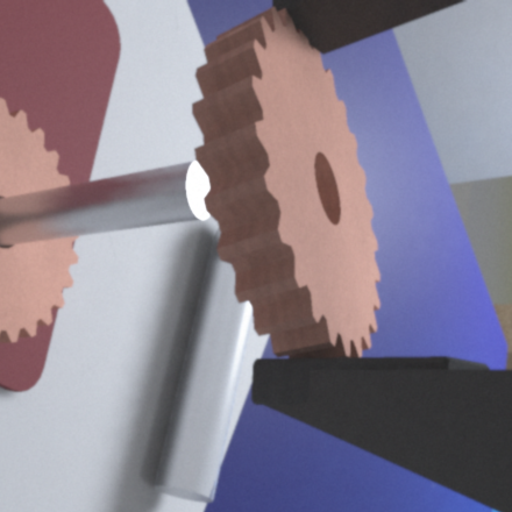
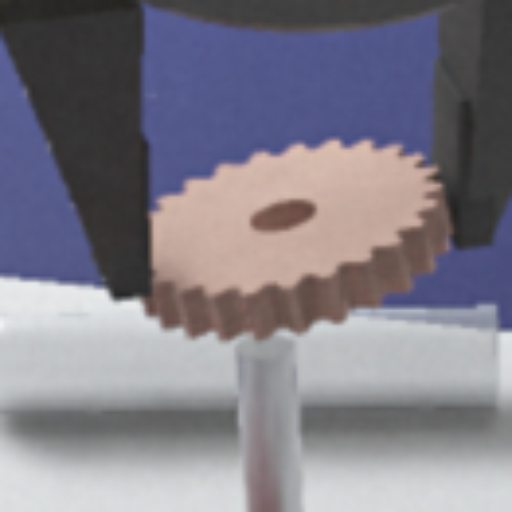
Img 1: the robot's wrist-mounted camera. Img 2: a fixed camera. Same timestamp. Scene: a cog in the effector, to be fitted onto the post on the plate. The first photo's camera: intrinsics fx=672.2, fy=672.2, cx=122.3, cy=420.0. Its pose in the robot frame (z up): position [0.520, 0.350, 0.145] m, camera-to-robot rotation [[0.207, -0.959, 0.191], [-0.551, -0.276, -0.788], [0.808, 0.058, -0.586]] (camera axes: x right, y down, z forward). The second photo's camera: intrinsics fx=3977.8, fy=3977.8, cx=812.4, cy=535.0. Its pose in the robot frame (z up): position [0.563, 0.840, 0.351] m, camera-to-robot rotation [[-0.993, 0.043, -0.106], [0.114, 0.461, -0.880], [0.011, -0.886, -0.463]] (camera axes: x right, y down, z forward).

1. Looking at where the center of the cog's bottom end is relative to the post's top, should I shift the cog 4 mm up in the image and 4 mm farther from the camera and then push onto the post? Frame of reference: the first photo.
No. Tilt the cog's back end 10° down in the image and 4° closer to the camera, pivoting on its leading end. Then make that move, and guide it straight on.
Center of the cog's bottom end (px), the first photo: (275, 206)
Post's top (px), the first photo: (201, 190)
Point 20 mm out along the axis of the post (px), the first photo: (317, 171)
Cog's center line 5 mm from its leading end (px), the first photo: (307, 196)
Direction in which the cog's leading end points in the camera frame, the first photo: [-0.81, 0.13, 0.58]
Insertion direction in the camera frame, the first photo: [-0.81, -0.06, 0.59]
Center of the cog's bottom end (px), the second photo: (295, 262)
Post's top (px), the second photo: (264, 346)
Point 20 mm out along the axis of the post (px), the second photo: (257, 228)
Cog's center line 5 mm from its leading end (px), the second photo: (288, 233)
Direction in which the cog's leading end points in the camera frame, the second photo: [0.17, 0.84, 0.52]
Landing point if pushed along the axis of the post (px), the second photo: (300, 346)
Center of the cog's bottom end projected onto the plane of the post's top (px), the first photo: (193, 217)
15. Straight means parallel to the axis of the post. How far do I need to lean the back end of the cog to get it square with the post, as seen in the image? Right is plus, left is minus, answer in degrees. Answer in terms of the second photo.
11°
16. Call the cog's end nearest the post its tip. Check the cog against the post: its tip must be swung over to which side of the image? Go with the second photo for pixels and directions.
Left
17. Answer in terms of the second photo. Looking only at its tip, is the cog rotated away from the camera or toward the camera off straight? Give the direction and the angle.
Away from the camera, 2°
